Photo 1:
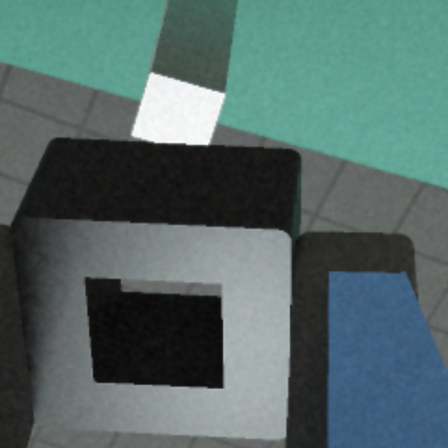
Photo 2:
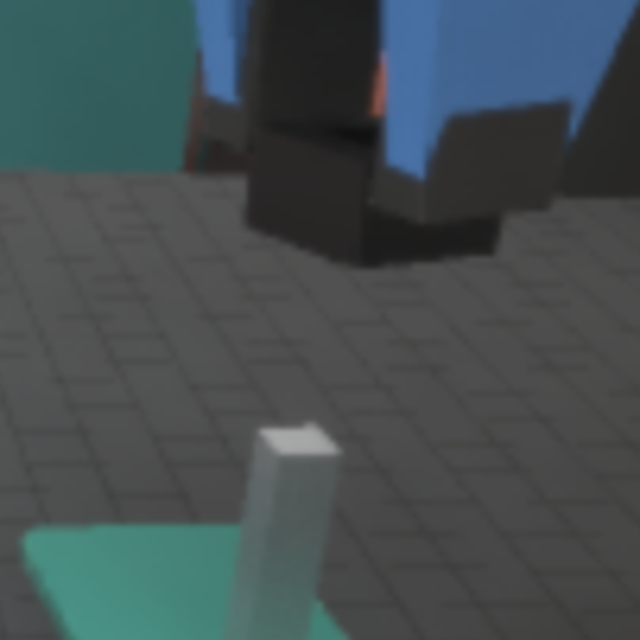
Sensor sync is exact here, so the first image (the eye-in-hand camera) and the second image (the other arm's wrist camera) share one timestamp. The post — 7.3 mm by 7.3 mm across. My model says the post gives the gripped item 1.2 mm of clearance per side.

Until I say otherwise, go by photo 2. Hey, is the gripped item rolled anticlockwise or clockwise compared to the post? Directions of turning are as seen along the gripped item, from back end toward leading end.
Anticlockwise
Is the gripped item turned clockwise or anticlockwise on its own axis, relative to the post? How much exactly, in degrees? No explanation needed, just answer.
17 degrees anticlockwise
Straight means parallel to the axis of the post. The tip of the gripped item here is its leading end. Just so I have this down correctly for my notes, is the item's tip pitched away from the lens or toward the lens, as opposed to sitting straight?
Toward
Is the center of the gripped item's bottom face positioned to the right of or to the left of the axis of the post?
Right
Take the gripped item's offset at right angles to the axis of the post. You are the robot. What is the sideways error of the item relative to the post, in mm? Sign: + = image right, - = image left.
+3.4 mm
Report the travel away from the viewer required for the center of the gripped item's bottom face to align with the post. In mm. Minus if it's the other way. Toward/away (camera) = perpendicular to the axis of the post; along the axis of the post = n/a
0.4
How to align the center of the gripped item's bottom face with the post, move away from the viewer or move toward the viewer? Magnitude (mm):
0.4 mm away
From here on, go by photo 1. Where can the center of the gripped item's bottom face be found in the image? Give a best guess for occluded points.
(178, 245)
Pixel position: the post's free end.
(178, 115)
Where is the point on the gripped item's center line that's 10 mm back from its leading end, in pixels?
(158, 324)
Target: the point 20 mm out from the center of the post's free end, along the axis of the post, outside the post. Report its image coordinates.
(154, 236)
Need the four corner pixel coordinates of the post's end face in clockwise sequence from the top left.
(150, 72), (225, 94), (204, 155), (131, 135)
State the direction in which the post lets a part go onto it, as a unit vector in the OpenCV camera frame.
[-0.01, -0.53, 0.85]
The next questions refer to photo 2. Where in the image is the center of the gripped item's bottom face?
(367, 239)
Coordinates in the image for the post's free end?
(299, 440)
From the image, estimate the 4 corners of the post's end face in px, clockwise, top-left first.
(257, 428), (317, 426), (342, 452), (279, 453)
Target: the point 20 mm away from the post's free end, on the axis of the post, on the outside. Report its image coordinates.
(328, 273)
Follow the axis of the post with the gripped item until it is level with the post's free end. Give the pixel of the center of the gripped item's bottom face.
(329, 446)
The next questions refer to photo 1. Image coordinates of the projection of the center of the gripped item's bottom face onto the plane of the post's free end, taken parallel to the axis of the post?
(203, 95)
